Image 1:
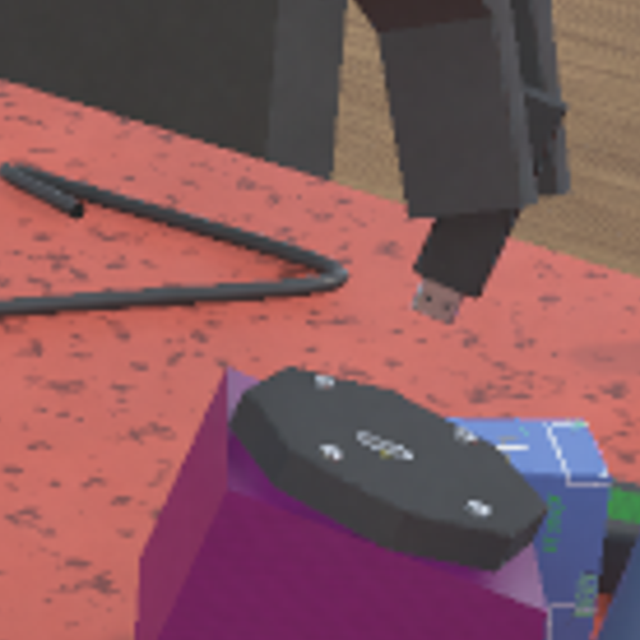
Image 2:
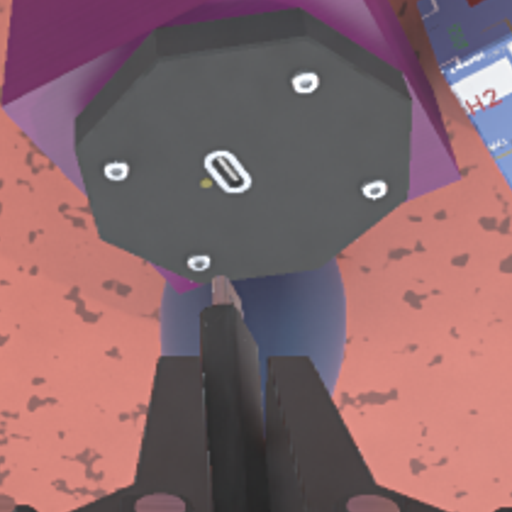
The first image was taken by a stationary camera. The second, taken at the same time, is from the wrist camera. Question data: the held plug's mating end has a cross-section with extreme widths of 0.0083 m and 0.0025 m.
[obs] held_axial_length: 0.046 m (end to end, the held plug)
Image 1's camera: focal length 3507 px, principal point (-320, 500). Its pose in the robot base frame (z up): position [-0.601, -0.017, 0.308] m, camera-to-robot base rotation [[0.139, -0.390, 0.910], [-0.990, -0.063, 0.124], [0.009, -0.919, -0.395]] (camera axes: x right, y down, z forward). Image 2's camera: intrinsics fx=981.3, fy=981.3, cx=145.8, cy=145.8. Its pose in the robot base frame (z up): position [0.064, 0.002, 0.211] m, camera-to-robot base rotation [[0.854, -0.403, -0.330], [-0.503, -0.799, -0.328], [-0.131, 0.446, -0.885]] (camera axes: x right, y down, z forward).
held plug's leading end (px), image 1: (431, 315)
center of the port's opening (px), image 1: (384, 446)
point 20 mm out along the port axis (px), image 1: (429, 353)
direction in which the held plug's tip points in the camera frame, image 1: [-0.30, 0.84, 0.46]
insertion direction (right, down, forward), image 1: [-0.33, 0.85, 0.41]
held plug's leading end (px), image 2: (226, 291)
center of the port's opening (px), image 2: (227, 172)
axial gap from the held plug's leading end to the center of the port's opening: 27.5 mm
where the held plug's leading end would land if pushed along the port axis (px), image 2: (211, 165)
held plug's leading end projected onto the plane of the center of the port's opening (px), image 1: (369, 443)

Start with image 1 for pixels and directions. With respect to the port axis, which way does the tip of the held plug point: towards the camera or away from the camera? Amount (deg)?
3° away

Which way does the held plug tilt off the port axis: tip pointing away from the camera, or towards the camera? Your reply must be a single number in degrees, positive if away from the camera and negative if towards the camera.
3

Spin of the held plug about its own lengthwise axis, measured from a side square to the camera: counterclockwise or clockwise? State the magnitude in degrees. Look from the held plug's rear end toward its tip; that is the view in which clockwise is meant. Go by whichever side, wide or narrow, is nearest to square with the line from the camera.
Unclear from this view: probably between 12° clockwise and 35° counterclockwise. A closer look or another angle would help.

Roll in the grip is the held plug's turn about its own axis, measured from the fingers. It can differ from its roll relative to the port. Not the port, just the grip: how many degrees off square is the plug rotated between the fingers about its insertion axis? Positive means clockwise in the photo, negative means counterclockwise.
-21°

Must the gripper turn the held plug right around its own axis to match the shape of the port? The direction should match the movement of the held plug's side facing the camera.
yes

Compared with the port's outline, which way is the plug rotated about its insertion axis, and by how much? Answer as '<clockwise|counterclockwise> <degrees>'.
clockwise 9

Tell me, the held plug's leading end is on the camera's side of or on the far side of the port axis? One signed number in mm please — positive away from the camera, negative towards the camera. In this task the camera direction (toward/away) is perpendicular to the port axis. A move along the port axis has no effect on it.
-2.2
